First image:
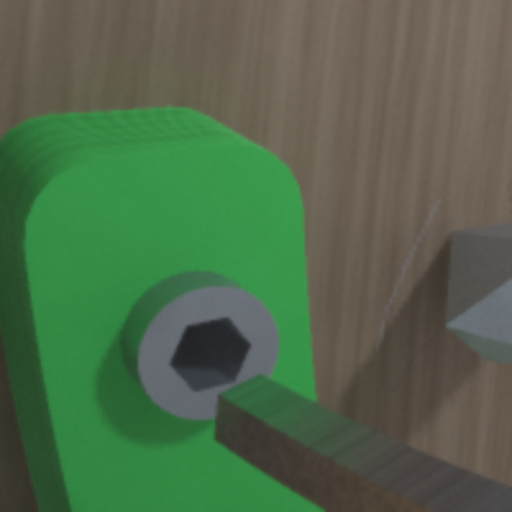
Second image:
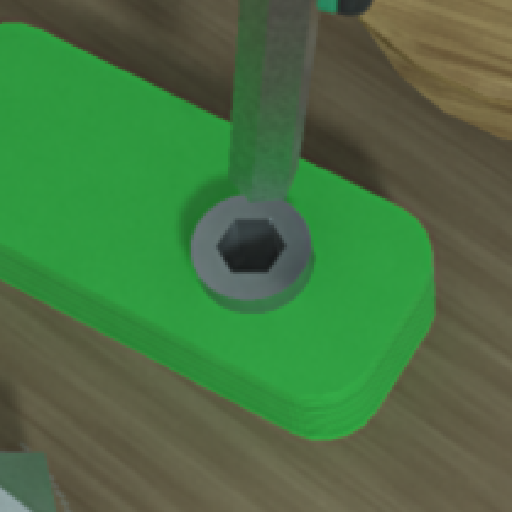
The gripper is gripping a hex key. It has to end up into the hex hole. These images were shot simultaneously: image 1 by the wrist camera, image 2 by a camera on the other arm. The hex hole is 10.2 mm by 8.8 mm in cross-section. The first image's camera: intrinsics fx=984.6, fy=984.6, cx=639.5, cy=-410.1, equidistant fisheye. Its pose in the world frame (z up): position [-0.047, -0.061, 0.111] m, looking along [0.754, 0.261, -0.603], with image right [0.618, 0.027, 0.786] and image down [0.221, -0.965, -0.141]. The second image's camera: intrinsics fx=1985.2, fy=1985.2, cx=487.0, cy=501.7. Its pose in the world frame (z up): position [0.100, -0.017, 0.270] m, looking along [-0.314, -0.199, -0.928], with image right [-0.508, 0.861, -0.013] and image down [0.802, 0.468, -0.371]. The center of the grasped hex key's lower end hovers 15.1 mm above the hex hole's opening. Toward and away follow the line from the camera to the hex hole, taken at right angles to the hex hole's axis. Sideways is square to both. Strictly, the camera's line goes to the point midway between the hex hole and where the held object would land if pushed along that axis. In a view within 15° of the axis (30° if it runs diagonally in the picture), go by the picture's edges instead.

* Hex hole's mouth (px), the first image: [211, 354]
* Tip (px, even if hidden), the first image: [252, 416]
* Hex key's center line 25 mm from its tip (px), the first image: [421, 507]
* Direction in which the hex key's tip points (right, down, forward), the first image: [-0.77, 0.32, 0.55]
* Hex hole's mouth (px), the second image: [251, 246]
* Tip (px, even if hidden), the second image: [262, 175]
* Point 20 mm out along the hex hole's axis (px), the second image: [232, 172]
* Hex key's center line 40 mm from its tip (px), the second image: [278, 25]
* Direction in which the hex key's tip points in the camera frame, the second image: [-0.15, 0.28, 0.95]
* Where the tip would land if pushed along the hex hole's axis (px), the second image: [275, 230]
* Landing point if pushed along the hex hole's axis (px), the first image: [177, 349]

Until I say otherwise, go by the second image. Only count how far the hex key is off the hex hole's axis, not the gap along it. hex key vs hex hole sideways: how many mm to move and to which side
4 mm, left

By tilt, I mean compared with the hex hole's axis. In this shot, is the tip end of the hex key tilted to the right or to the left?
It's tilted to the left.

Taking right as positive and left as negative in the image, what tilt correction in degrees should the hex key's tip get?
8°

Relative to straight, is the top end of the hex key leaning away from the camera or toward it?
It leans 7 degrees toward the camera.

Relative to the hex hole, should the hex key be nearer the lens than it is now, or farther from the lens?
Nearer

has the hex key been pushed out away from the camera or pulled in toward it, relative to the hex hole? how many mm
pushed out away from the camera, 2 mm

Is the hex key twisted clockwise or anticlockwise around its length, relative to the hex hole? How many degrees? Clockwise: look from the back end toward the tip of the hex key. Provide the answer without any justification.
Anticlockwise, 11°

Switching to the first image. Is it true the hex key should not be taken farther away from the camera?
No

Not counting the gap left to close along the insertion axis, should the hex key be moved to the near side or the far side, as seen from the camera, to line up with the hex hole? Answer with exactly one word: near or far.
far
